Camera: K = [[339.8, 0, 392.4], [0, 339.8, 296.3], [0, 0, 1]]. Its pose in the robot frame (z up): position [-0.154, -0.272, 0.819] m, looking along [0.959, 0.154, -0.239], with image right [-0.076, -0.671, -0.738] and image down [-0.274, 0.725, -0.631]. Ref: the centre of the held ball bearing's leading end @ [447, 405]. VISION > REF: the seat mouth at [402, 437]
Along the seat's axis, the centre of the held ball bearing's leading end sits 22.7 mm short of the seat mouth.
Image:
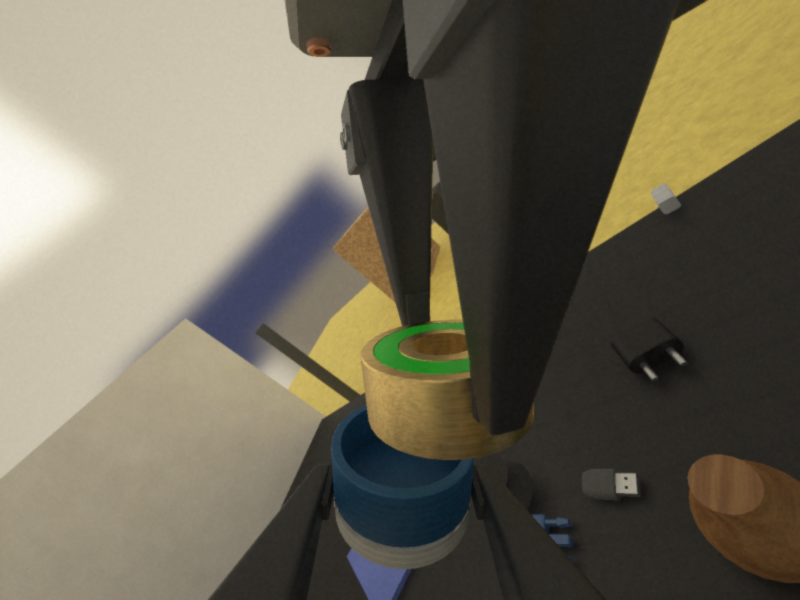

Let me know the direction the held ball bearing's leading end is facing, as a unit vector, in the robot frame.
[-0.08, 0.67, -0.74]

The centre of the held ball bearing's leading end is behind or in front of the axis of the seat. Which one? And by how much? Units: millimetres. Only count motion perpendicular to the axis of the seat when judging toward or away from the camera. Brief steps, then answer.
Leading end at [447, 405], seat at [402, 437]
Gap along the axis ≈ 22.7 mm
Pushed straight in, it lands at [443, 488]
Its miss has a component of 47.6 px toward the viewer
Scale that way ≈ 2.84 px/mm
Offset = 47.6 / 2.84 = 16.8 mm
Final answer: 16.8 mm in front

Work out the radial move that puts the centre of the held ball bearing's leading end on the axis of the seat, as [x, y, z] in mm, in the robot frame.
[18.4, 5.1, 5.9]

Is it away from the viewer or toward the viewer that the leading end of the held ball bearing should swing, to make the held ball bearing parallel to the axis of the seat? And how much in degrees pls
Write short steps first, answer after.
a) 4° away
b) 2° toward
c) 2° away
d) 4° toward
If it were straight, the held ball bearing would be seen about 56° from end-on
It's seen about 60° from end-on
Its back end leans 60 - 56 = 4° away from the viewer, so its leading end points toward the viewer
Final answer: a

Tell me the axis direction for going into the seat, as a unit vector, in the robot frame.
[0.01, 0.74, -0.67]

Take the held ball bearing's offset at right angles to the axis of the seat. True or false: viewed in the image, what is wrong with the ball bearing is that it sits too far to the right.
True

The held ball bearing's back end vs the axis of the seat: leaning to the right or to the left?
left

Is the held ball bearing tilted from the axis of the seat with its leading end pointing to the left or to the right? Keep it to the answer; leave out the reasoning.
right
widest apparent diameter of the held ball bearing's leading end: 165 px
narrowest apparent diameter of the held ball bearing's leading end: 88 px
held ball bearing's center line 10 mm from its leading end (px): [444, 362]
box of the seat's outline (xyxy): [340, 402, 464, 487]
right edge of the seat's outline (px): [464, 441]
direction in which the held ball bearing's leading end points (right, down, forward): [0.10, 0.97, 0.21]
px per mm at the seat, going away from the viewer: 2.4
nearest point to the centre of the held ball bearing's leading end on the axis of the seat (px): [403, 366]
